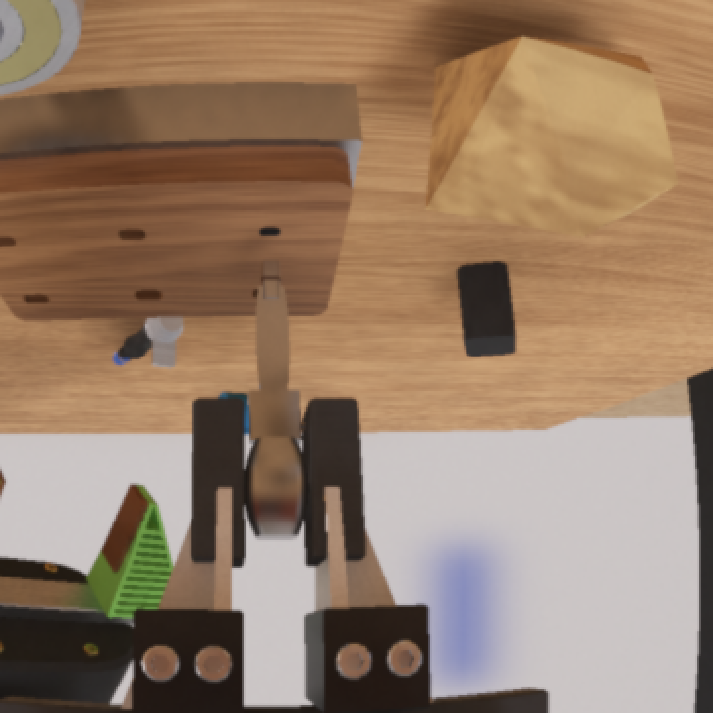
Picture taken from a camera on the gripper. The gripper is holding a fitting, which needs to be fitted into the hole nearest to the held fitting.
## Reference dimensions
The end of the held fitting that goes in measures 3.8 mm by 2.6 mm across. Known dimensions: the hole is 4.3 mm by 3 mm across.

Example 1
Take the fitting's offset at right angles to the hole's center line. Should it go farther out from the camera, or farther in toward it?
Farther out from the camera, 3.7 mm.

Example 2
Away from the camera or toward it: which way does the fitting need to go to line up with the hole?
away
